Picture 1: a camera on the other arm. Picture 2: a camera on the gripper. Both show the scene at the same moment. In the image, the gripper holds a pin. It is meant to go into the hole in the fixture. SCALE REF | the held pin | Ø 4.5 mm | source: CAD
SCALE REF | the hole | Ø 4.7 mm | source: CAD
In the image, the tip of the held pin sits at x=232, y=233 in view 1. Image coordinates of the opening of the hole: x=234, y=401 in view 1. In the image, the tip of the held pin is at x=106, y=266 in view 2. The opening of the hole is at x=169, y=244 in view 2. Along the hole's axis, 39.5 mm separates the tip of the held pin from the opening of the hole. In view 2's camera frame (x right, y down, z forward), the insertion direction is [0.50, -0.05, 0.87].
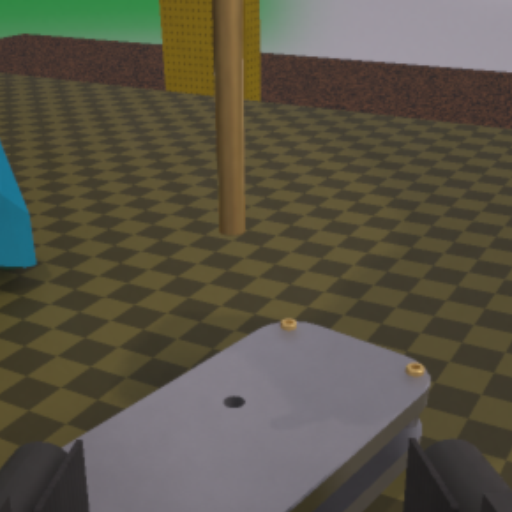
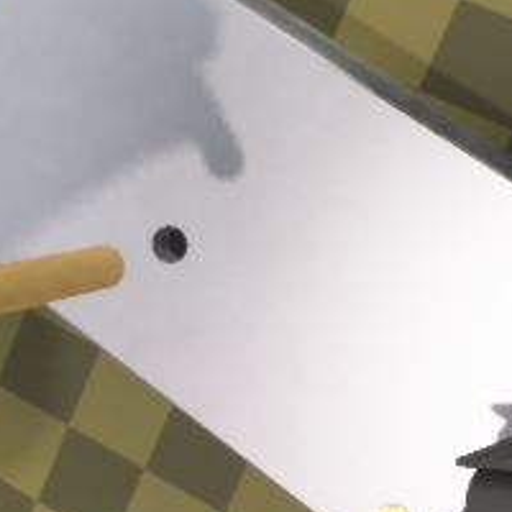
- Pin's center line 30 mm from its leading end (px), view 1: x=227, y=27
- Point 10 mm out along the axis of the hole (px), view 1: x=232, y=360
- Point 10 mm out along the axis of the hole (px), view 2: x=140, y=251
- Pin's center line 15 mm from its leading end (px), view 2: x=29, y=282
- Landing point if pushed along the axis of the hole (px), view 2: x=230, y=234
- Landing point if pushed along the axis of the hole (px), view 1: x=237, y=423
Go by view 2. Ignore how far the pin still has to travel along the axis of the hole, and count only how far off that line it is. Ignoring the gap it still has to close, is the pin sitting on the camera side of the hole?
Yes
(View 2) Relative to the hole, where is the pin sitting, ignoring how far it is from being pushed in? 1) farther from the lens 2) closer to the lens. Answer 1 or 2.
2
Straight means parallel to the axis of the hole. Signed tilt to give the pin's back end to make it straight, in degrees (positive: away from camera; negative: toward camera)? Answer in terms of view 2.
-6°
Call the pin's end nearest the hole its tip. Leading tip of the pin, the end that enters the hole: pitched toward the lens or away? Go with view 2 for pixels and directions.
Toward the lens
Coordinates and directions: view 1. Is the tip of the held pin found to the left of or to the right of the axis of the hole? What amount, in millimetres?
Right, 1 mm
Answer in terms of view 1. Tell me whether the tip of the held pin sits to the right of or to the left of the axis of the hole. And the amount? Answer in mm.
Right, 1 mm
